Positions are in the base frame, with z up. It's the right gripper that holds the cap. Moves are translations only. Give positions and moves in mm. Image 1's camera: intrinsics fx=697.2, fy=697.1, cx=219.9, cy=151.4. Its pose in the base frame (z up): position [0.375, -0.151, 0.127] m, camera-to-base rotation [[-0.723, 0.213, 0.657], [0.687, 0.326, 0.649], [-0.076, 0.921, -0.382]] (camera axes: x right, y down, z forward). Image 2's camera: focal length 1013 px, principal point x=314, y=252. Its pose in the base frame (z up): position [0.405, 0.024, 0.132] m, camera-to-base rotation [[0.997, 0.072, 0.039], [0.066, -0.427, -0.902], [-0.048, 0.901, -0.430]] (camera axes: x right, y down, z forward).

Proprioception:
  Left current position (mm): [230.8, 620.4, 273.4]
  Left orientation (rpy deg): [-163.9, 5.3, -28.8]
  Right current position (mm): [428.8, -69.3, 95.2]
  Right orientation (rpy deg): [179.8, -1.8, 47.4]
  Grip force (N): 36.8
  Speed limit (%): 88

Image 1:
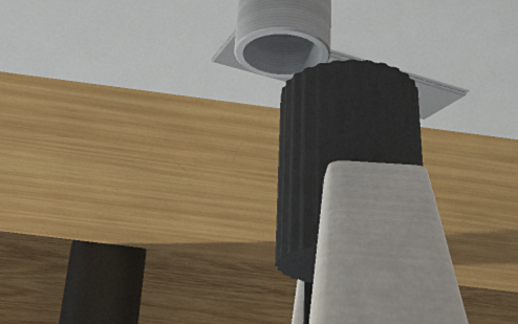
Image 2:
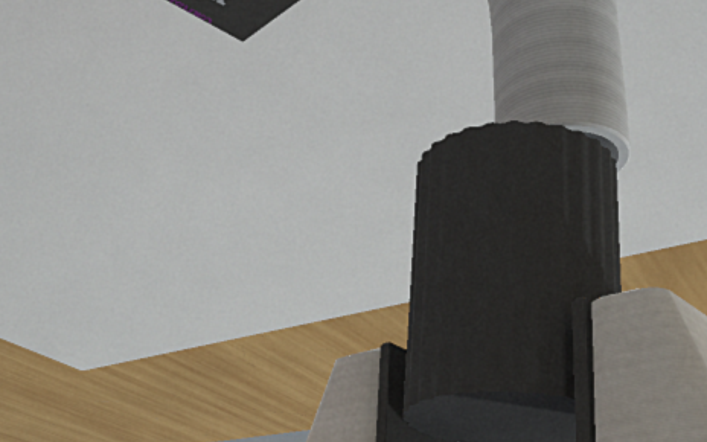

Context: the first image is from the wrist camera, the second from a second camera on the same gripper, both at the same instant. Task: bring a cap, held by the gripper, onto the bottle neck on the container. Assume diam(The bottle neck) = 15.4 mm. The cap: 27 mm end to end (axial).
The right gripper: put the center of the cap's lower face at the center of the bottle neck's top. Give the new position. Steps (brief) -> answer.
Now at [428.8, -69.3, 95.2]
Move by [7.7, -7.3, -6.6]
x: 428.8 + 7.7 = 436.5
y: -69.3 - 7.3 = -76.6
z: 95.2 - 6.6 = 88.6
=> [436.5, -76.6, 88.6]

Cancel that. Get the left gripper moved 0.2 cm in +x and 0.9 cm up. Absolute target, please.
[232.8, 620.4, 282.4]
